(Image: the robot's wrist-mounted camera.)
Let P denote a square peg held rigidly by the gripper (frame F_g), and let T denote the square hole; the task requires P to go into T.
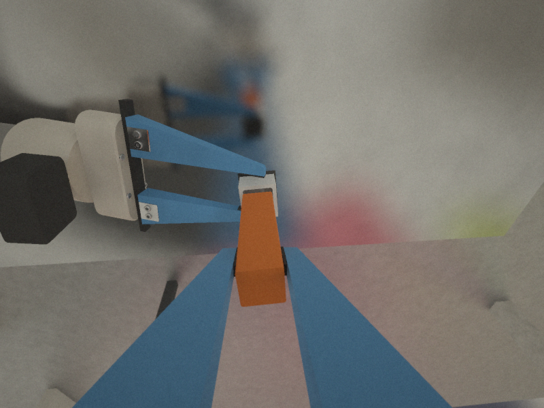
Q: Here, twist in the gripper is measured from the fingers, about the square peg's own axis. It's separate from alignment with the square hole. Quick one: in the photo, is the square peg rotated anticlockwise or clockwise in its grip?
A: It's rotated anticlockwise in its grip.

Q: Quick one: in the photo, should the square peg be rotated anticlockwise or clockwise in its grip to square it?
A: It should be rotated clockwise in its grip.
